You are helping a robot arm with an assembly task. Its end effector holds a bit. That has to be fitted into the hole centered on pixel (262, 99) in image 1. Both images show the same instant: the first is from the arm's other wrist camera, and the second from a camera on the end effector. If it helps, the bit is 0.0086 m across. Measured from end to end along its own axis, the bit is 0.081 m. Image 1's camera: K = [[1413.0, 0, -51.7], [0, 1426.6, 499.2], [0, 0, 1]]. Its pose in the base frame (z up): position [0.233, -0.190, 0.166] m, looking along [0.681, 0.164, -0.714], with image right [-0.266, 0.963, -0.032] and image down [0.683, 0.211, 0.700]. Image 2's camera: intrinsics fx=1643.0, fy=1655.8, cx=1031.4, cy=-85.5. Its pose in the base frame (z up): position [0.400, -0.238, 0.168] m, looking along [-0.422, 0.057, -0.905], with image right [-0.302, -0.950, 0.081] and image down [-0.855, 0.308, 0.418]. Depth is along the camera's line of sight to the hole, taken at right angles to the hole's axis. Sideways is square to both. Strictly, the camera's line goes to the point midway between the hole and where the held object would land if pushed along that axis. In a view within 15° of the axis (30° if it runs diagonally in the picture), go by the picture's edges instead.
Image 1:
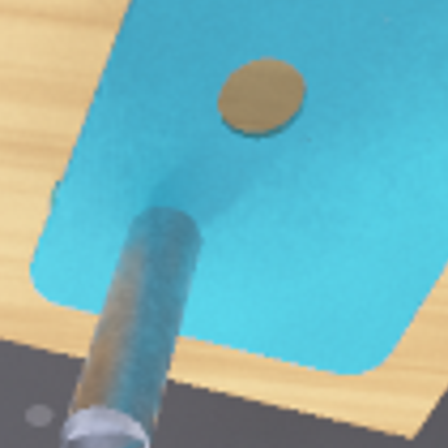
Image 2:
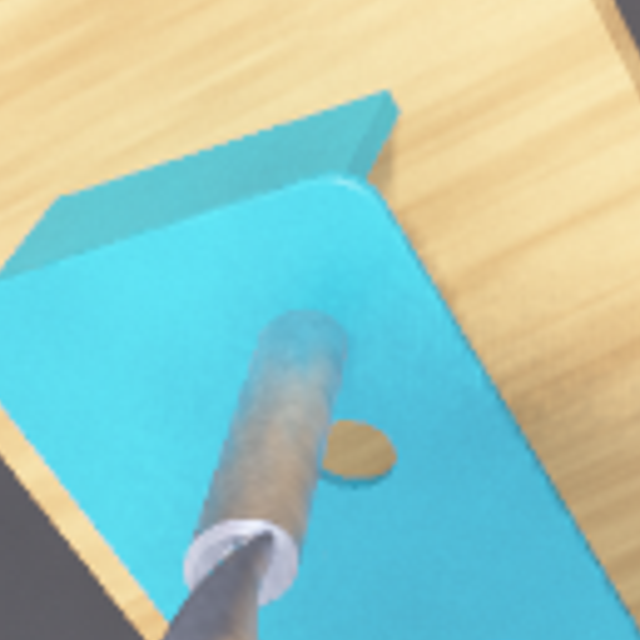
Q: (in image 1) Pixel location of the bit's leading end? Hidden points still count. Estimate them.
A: [165, 234]
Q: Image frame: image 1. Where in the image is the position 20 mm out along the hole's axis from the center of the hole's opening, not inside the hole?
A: [288, 202]
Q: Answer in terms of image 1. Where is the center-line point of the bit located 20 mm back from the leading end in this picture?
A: [133, 343]
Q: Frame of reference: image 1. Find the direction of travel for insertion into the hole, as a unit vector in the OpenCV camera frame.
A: [0.03, -0.70, 0.71]
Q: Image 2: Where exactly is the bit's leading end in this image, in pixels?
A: [304, 343]
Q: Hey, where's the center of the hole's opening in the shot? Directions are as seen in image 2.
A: [350, 455]
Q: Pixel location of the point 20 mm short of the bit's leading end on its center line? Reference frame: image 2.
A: [272, 456]
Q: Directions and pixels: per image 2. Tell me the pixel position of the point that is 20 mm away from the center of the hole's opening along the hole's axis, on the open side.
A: [289, 603]
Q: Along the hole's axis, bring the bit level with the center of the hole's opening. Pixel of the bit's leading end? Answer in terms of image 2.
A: [314, 322]
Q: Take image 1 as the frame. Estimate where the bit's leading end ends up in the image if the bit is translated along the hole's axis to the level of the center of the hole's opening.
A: [163, 218]
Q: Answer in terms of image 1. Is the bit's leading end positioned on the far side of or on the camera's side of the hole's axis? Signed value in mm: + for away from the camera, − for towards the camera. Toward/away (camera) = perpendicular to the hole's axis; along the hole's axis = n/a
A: 11.9
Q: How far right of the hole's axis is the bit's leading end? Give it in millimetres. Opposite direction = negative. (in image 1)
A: -13.0
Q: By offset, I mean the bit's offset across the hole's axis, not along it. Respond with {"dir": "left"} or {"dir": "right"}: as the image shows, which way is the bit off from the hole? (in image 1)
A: {"dir": "left"}
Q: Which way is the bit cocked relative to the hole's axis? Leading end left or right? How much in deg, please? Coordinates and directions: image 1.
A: Right, 14°
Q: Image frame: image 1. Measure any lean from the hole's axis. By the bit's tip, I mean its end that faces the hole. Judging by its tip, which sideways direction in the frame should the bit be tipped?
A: Left
